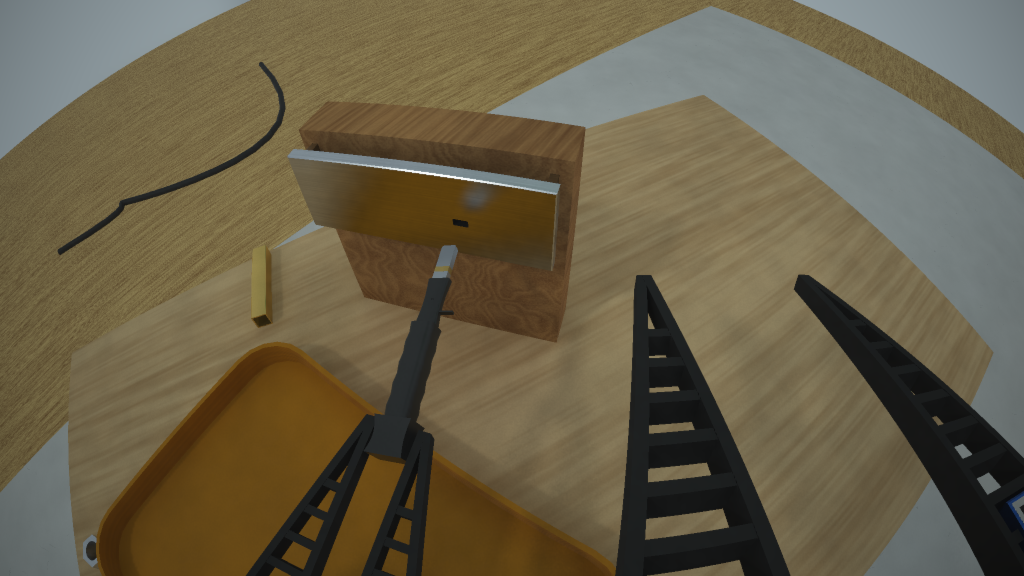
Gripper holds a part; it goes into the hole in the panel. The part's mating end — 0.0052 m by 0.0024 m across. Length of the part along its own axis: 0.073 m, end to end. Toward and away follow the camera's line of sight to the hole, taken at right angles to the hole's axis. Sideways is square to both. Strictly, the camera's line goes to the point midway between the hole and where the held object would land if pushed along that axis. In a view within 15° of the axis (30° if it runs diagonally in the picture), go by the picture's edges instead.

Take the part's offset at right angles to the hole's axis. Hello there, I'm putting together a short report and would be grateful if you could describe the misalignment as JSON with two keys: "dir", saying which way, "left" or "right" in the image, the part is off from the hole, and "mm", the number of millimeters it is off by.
{"dir": "right", "mm": 0.6}
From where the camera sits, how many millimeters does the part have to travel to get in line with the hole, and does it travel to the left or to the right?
0.6 mm, to the left
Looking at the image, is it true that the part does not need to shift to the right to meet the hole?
Yes
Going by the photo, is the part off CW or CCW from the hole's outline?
It's off 15° CCW.
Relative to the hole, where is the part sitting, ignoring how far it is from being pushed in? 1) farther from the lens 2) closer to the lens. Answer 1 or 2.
1
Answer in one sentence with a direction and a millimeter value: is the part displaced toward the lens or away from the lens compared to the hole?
It is displaced 1.3 mm away from the lens.
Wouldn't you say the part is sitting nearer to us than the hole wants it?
No
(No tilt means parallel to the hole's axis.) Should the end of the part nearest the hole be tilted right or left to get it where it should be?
right
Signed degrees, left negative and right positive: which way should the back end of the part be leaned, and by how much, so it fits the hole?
-7°
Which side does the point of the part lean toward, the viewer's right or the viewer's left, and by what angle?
The viewer's left, 7°
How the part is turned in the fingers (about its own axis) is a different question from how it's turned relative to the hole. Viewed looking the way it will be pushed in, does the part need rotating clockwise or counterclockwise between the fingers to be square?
clockwise
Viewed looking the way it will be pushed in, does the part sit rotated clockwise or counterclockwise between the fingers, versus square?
counterclockwise
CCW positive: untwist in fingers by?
-12°
